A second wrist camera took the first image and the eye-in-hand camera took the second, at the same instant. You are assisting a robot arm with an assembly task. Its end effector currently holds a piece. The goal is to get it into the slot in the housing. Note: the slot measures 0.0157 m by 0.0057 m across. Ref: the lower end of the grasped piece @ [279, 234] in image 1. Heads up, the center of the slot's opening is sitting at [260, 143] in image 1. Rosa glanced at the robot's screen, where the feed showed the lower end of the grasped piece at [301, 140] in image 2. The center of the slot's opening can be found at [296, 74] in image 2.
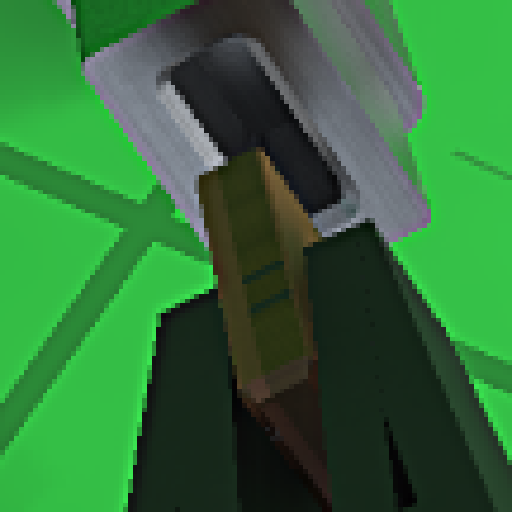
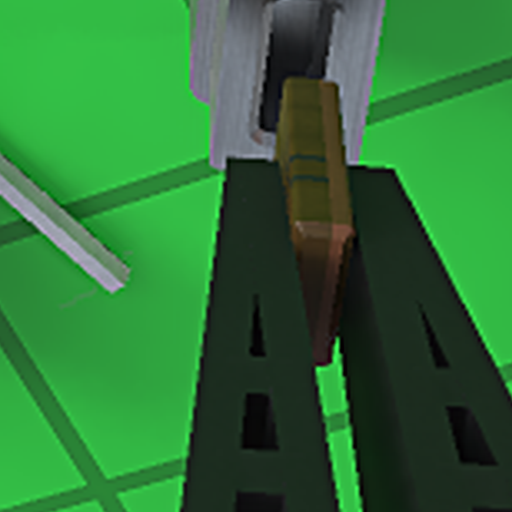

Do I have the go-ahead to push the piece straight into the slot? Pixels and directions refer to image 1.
Yes. It's lined up and straight, so slide it straight in.
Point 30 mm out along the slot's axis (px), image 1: [341, 475]
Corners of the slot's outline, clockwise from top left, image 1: [164, 80], [240, 40], [353, 206], [278, 243]
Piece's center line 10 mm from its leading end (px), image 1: [306, 344]
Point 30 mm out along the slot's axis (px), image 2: [313, 304]
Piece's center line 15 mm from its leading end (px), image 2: [310, 257]
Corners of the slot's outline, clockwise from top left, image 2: [275, 1], [337, 8], [316, 144], [256, 137]
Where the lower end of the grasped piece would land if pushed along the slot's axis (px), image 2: [297, 76]
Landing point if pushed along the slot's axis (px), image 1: [257, 142]
